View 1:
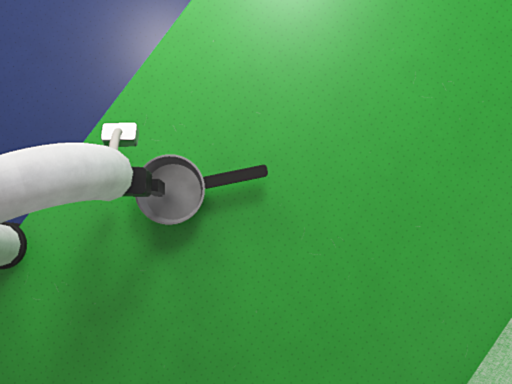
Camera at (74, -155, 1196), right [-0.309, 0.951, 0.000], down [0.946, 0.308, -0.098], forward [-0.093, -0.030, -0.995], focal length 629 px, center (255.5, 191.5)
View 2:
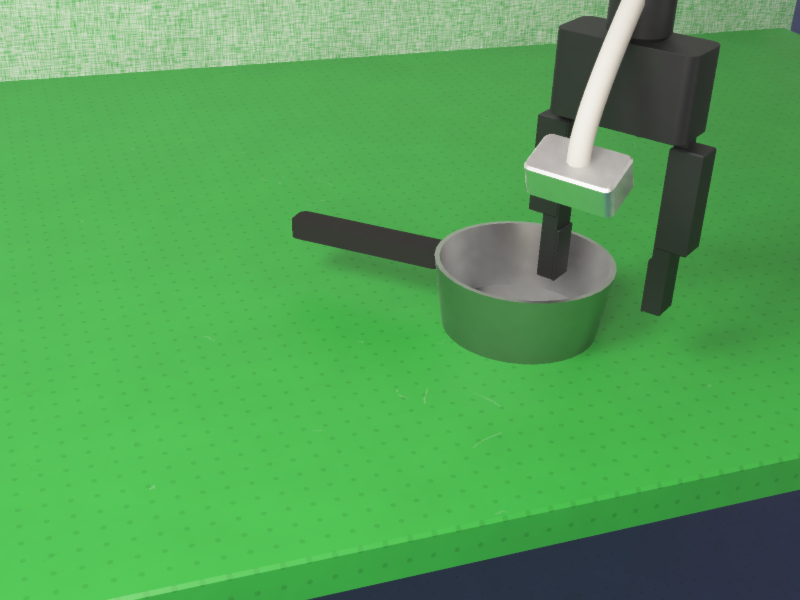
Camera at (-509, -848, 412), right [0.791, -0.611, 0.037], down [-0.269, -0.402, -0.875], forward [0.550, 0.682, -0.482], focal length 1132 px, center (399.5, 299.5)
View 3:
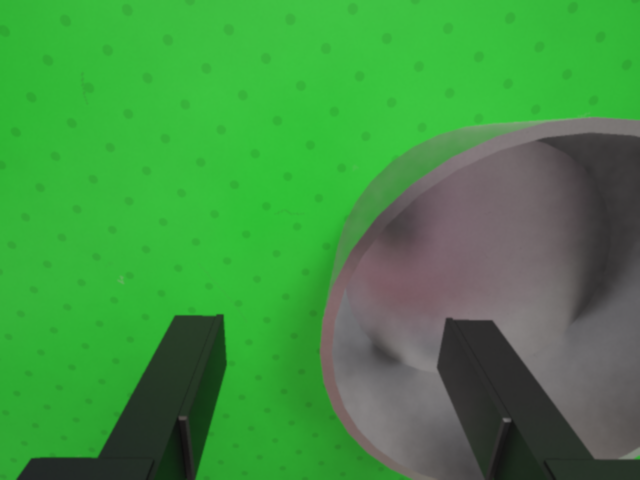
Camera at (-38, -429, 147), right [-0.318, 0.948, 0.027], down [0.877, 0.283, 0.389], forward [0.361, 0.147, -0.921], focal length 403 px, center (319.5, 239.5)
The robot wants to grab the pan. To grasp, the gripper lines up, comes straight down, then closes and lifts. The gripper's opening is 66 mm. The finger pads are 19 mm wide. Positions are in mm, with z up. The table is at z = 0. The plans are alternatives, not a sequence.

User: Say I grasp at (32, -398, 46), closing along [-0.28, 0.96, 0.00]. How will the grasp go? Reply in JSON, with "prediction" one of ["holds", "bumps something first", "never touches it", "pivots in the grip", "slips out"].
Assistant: {"prediction": "pivots in the grip"}

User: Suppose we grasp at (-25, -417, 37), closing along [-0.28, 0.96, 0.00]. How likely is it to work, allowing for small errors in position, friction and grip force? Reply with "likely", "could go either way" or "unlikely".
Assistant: unlikely
